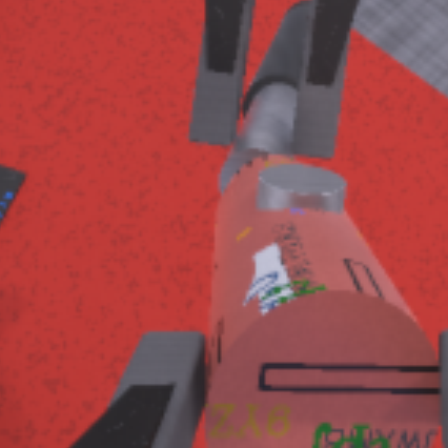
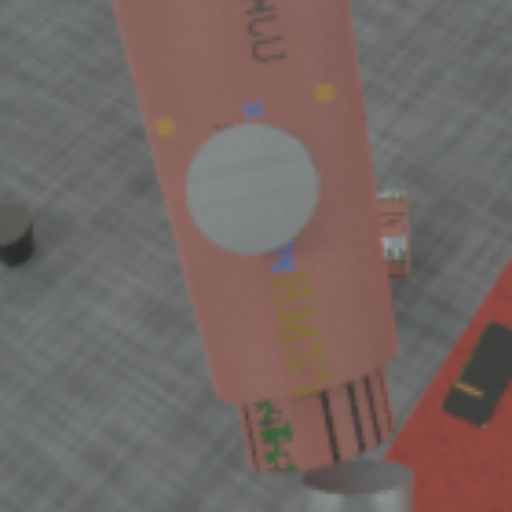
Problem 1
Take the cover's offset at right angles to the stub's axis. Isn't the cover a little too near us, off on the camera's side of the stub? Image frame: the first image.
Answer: No
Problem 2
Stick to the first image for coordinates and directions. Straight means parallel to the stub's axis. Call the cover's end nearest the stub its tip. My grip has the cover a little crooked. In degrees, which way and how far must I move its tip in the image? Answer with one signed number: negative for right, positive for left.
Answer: -11°
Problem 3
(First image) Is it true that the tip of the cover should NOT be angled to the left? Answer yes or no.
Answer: yes
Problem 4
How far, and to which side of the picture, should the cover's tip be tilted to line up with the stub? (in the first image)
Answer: 11° to the right
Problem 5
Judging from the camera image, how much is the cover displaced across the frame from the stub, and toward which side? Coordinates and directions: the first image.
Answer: 4.4 mm toward the right
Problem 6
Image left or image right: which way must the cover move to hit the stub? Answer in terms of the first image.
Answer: Image left
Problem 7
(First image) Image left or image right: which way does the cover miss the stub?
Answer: Image right
